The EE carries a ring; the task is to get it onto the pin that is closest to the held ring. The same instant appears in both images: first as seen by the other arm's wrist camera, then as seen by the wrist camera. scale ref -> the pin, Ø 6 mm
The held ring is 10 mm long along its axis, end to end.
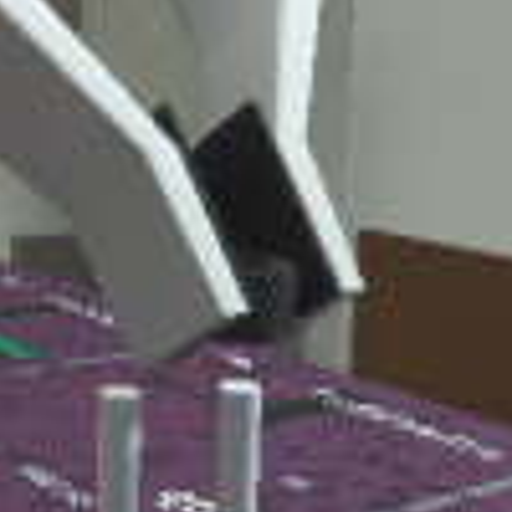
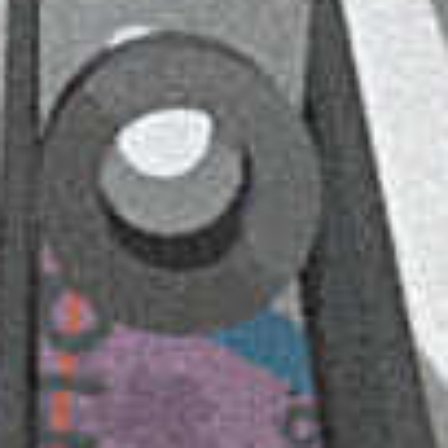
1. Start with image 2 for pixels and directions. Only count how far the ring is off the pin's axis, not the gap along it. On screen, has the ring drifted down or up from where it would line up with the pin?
Down
